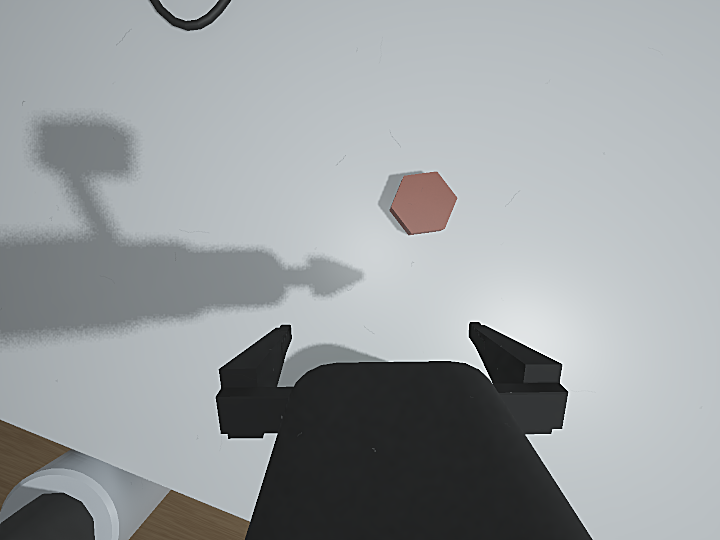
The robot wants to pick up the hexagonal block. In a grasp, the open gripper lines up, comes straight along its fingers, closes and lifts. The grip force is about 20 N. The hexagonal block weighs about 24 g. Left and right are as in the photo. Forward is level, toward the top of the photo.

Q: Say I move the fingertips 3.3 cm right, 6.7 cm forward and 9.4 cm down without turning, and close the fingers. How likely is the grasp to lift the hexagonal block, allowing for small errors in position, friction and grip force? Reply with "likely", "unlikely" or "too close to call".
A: too close to call

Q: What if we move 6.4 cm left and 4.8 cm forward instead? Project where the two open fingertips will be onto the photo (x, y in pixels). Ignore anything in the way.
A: (162, 235) and (339, 233)

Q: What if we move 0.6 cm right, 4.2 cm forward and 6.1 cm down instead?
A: (317, 252) and (448, 251)
